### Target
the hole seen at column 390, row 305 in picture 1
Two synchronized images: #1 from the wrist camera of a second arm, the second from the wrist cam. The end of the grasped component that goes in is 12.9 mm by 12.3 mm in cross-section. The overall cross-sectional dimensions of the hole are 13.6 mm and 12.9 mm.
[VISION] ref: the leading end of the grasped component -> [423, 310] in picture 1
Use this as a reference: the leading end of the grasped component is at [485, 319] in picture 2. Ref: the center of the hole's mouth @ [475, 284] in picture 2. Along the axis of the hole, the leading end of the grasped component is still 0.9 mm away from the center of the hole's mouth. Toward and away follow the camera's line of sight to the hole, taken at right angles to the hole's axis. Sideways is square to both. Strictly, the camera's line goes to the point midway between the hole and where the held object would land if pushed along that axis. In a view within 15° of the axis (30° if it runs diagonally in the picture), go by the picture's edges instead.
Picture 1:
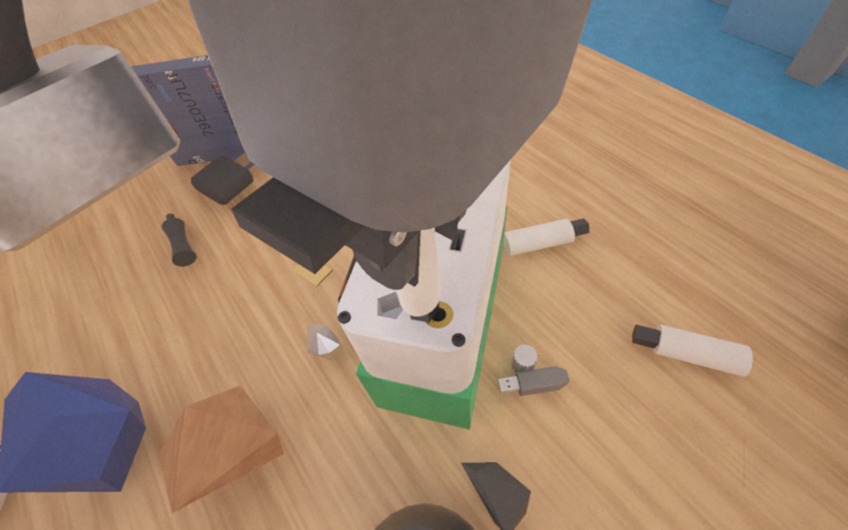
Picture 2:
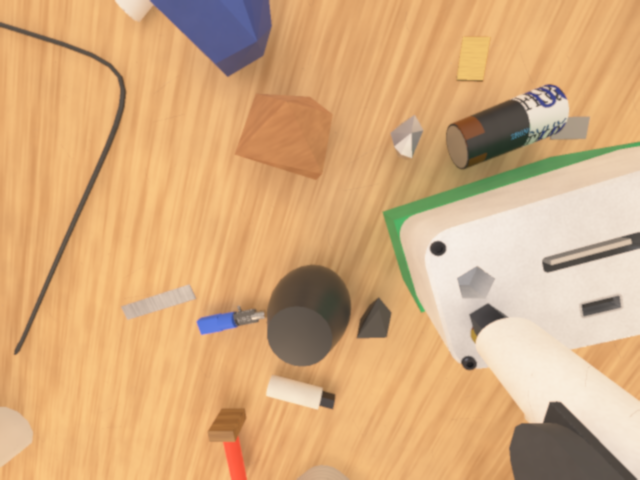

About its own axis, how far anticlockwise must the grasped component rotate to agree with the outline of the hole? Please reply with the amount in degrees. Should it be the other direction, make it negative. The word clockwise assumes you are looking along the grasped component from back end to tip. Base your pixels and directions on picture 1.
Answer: -2
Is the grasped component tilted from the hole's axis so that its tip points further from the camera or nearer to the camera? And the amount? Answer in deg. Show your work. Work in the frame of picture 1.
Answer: If it were straight, the grasped component would be seen about 28° from end-on
It's seen about 28° from end-on
Its back end leans 28 - 28 = 0°
=> 0°
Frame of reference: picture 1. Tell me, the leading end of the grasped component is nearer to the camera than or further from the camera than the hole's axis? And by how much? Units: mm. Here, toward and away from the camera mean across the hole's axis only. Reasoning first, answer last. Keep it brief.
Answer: Picture 1: tip at [423, 310], hole at [390, 305]
Picture 2: tip at [485, 319], hole at [475, 284]
Let g be the gap along the axis, d the offset away from picture 1's camera, and s the offset to the right in picture 1
s ≈ 12.8 mm
In picture 1 it looks -5.9 mm out along the axis: 0.5 g + 0.86 d - 0.06 s = -5.9
In picture 2 it looks 7.8 mm across the axis (down is positive): -0.99 d + 0.11 s = 7.8
Solving: g = 0.8 mm, d = -6.5 mm
=> nearer, 6.5 mm
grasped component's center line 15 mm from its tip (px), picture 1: [419, 291]
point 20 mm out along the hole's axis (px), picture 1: [382, 280]
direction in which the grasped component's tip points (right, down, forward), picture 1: [0.09, 0.56, 0.83]
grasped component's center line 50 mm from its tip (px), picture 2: [627, 458]
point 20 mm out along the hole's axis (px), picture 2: [507, 308]
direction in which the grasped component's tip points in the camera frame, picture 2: [0.09, -0.20, 0.97]
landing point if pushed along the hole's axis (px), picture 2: [484, 317]
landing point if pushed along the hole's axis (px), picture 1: [423, 311]
